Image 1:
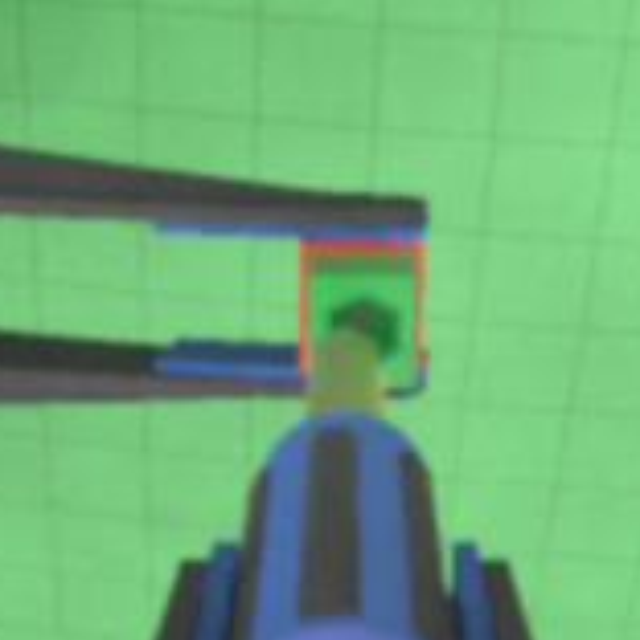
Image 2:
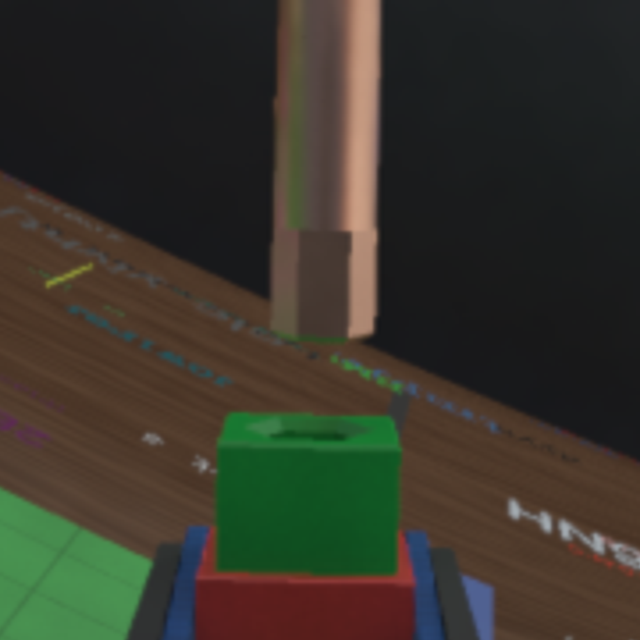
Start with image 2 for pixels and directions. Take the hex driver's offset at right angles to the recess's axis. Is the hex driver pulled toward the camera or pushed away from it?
pulled

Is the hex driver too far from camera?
No

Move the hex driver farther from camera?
Yes

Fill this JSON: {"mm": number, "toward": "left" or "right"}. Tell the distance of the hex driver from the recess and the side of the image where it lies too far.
{"mm": 1.0, "toward": "right"}
